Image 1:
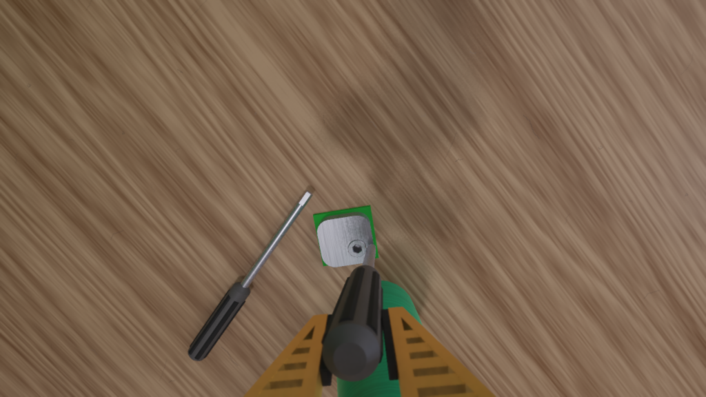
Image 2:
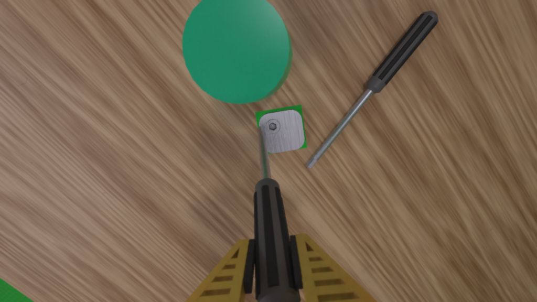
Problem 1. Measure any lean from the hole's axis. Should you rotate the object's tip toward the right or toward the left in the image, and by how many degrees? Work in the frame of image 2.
Toward the right, 4°
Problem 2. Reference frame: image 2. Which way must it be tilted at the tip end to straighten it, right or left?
right
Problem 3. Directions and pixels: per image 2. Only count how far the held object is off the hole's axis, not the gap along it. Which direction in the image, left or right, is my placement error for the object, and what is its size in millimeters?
Left, 9.8 mm
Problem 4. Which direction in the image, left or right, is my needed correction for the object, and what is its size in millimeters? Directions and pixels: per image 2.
Right, 9.8 mm
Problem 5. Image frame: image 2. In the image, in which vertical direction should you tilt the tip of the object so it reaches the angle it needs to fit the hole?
Down
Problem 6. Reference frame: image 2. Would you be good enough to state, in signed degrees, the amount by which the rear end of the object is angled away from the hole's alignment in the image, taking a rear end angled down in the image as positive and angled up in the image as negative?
+13°
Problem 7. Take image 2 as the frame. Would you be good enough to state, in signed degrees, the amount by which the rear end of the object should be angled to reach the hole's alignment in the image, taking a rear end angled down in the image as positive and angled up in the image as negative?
-13°
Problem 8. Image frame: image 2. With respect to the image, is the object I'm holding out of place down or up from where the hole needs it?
down
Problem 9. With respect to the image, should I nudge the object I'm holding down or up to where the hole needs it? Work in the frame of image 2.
up
